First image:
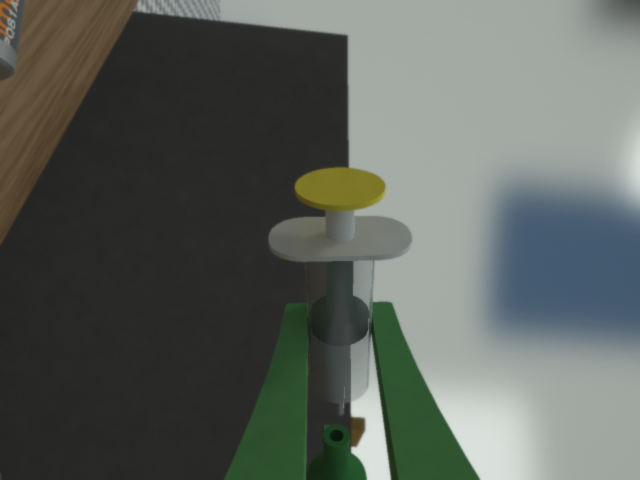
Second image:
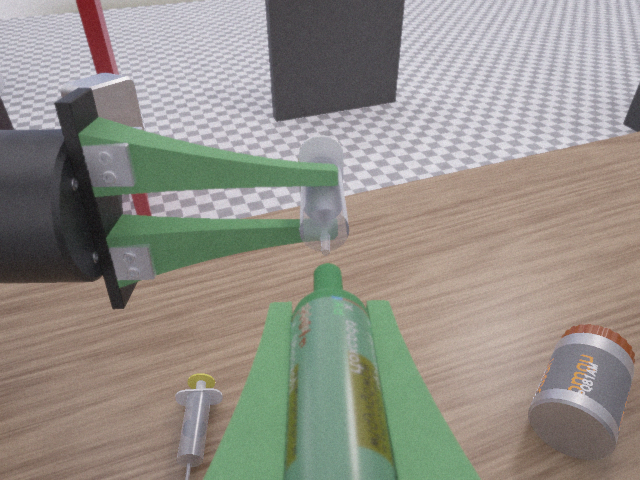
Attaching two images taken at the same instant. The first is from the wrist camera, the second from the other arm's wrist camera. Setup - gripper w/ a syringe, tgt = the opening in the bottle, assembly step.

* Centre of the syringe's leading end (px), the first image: (339,412)
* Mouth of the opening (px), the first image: (336,435)
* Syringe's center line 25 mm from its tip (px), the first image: (339,359)
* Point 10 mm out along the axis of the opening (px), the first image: (336,417)
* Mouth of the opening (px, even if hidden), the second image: (327,274)
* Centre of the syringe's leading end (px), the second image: (325,252)
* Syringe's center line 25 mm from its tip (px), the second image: (323,219)
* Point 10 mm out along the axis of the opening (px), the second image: (326,258)
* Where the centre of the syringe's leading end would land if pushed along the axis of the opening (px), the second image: (326,272)
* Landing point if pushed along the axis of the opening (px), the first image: (339,436)

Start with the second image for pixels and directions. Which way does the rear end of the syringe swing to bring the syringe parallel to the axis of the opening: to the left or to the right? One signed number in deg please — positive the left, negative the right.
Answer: 0.0

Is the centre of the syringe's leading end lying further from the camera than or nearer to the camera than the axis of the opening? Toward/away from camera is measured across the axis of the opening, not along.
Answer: Nearer

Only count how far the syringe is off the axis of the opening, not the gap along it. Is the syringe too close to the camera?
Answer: Yes.
